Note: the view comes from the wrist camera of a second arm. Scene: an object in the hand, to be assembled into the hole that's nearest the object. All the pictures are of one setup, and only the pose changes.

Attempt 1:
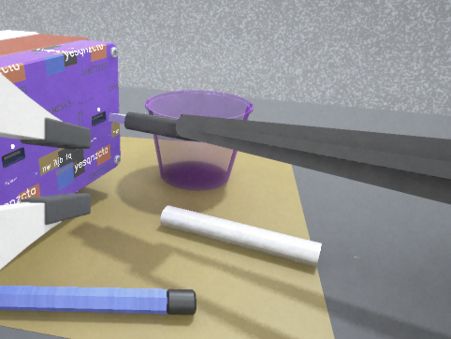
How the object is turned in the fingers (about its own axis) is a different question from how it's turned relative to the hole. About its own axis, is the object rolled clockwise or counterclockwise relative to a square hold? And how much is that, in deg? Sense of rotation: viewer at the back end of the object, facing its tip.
counterclockwise, 5°
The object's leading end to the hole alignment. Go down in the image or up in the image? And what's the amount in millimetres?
down, 2.3 mm
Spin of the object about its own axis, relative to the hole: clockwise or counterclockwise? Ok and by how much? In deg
clockwise, 19°
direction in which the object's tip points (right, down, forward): [-0.82, -0.21, 0.53]

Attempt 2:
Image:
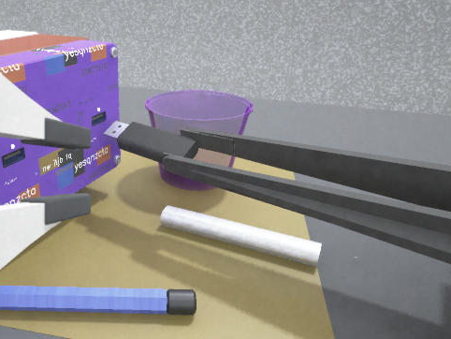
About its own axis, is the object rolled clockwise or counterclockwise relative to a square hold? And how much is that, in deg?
0°
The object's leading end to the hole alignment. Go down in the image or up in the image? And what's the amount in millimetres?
up, 4.9 mm
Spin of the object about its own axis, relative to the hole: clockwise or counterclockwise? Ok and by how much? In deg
counterclockwise, 23°
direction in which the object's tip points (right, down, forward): [-0.78, -0.29, 0.55]

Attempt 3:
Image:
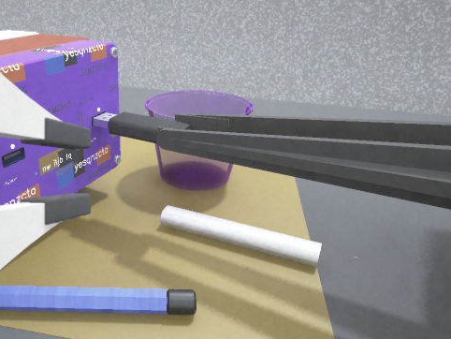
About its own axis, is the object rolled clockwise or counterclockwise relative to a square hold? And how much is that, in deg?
clockwise, 5°
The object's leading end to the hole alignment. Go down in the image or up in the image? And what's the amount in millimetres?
up, 0.1 mm
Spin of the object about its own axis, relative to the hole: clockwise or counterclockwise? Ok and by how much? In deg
0°
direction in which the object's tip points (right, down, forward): [-0.84, -0.22, 0.50]

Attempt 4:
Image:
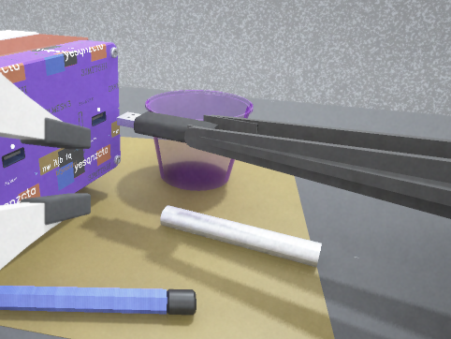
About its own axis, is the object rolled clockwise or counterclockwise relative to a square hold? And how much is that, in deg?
clockwise, 1°
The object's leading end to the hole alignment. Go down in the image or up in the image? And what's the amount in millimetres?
down, 2.7 mm
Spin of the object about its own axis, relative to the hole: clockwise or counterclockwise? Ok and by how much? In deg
clockwise, 1°
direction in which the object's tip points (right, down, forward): [-0.87, -0.22, 0.44]

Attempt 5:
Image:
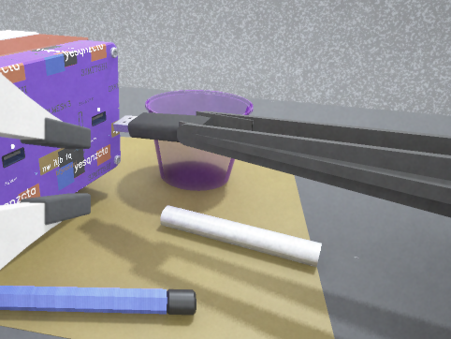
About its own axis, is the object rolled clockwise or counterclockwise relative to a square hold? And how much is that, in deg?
counterclockwise, 8°
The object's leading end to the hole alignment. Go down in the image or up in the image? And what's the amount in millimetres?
up, 0.2 mm
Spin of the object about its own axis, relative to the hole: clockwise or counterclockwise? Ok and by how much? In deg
counterclockwise, 8°
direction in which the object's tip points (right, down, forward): [-0.79, -0.13, 0.60]

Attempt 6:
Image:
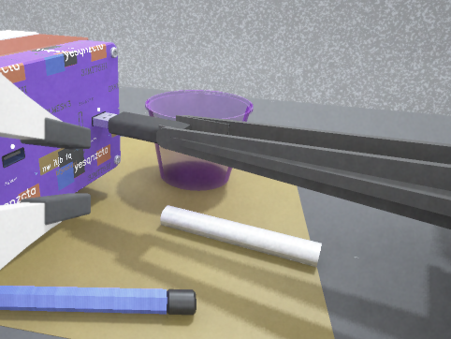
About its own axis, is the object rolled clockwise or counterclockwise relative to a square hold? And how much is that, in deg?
0°
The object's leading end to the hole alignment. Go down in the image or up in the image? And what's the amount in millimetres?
0.0 mm
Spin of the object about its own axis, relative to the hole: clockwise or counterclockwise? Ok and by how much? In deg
0°
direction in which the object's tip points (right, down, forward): [-0.84, -0.22, 0.50]

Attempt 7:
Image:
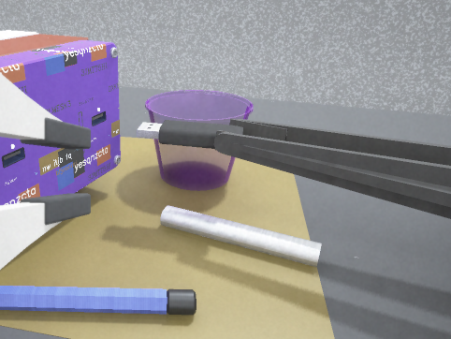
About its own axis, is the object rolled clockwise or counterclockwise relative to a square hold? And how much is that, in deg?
0°
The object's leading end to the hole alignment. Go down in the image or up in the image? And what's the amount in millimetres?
up, 1.4 mm
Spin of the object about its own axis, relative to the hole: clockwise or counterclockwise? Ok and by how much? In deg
0°
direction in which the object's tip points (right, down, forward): [-0.96, -0.11, 0.24]

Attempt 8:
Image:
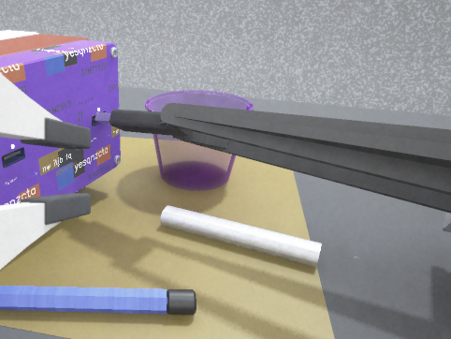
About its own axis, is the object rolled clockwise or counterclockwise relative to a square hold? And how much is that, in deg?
counterclockwise, 9°
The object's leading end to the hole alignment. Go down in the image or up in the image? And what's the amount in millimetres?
0.0 mm
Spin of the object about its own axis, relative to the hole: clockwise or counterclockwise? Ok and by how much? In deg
clockwise, 31°
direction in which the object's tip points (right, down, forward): [-0.82, -0.13, 0.56]
